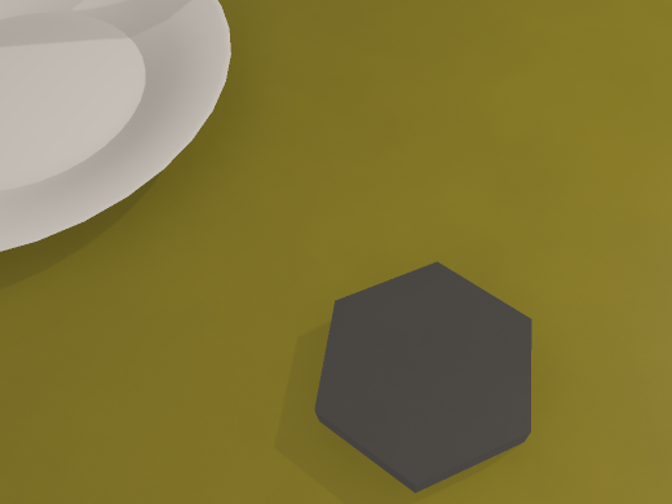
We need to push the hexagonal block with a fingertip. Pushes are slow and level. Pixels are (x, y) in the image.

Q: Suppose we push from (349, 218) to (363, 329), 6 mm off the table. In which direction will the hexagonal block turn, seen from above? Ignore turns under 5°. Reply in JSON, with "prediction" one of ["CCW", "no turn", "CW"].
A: {"prediction": "CCW"}

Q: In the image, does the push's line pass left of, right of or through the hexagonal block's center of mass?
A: Left of it

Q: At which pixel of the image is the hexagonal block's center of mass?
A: (427, 369)
